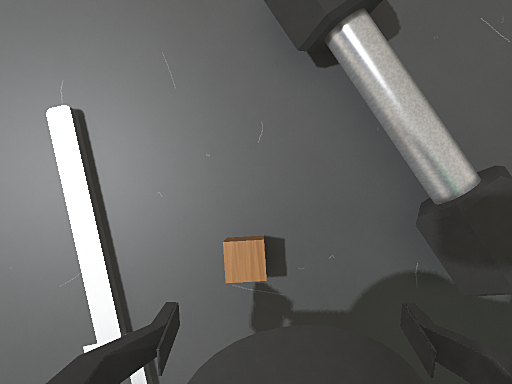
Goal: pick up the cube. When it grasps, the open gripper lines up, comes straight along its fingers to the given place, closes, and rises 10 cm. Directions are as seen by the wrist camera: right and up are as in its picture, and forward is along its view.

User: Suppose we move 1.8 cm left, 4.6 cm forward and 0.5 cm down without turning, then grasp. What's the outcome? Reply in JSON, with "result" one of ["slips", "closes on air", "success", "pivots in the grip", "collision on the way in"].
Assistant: {"result": "closes on air"}

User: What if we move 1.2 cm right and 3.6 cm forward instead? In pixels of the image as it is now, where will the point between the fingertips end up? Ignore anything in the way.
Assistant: [306, 291]

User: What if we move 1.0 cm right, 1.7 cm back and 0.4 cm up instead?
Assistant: [321, 318]

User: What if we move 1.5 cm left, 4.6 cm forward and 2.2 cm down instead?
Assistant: [253, 329]
